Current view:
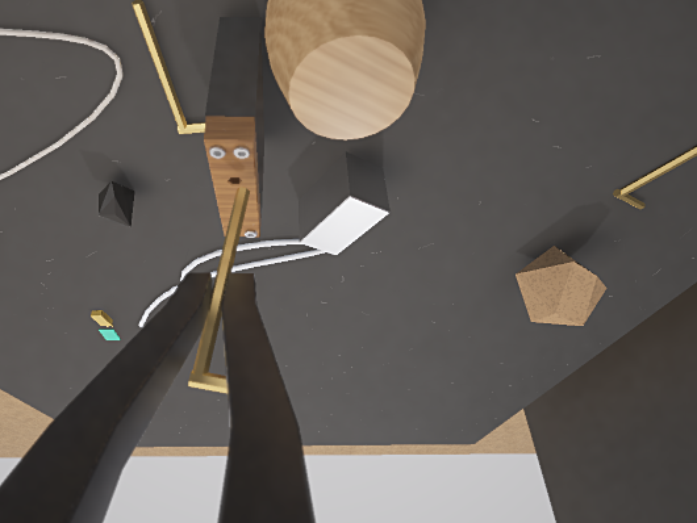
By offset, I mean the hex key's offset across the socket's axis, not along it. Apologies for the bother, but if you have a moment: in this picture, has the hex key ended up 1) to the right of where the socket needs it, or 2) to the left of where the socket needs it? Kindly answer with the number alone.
1
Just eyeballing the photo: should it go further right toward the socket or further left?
It should go further left.
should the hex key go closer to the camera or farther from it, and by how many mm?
farther from the camera, 4 mm
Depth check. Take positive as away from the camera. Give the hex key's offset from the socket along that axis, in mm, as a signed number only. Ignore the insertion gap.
-4
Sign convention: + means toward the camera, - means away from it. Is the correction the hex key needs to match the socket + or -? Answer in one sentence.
The correction is -.
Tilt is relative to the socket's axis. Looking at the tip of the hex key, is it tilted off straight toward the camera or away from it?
Toward
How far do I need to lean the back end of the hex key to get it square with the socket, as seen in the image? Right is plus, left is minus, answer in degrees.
9°
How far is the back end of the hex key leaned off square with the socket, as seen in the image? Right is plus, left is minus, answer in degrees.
-9°
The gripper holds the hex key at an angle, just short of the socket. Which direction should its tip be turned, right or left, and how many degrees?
Left, 9 degrees
